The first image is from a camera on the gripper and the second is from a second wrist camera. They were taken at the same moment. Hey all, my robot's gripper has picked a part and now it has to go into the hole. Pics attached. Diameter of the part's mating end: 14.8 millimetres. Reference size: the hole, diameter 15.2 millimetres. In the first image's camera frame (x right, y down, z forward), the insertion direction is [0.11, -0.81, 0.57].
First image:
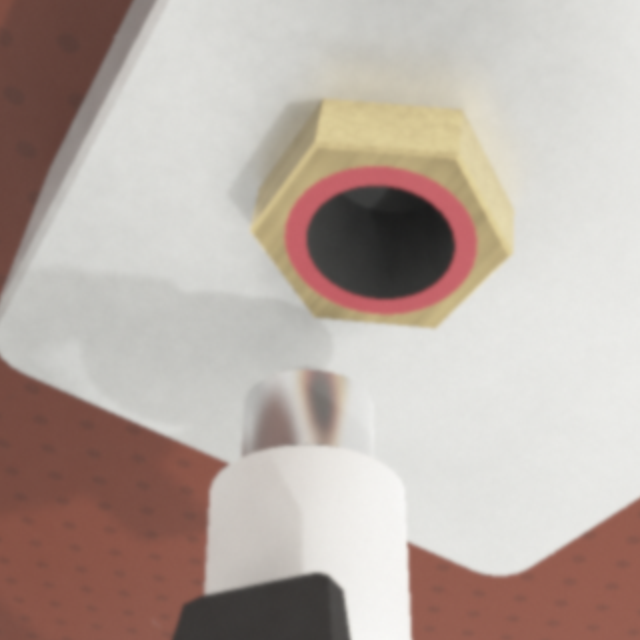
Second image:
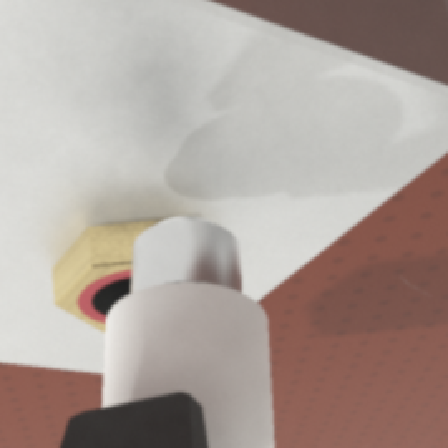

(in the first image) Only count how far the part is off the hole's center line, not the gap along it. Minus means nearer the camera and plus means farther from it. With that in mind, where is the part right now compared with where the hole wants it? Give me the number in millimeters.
+21.4 mm
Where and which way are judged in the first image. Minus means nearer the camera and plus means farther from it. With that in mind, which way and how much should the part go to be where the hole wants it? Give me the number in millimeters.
-21.4 mm
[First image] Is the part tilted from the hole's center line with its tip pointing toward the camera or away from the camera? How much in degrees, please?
Toward, 5 degrees
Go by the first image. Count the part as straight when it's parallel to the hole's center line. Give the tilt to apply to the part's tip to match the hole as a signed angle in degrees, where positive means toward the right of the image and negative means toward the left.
+7°
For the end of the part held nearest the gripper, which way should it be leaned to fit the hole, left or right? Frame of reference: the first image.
left
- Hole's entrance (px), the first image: (380, 245)
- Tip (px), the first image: (307, 392)
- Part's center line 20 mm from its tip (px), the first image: (307, 546)
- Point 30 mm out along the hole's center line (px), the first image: (350, 483)
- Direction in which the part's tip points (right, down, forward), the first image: [0.00, -0.87, 0.50]
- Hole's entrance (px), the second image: (139, 298)
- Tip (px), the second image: (186, 238)
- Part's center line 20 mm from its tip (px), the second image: (187, 367)
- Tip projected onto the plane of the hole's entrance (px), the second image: (184, 224)
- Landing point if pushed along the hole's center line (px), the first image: (310, 377)
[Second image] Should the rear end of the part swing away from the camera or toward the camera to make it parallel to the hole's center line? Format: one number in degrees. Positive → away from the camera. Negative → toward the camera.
5
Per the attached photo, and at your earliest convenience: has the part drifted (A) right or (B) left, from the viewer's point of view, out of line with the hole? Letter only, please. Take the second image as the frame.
A
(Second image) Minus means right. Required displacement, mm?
8.0 mm
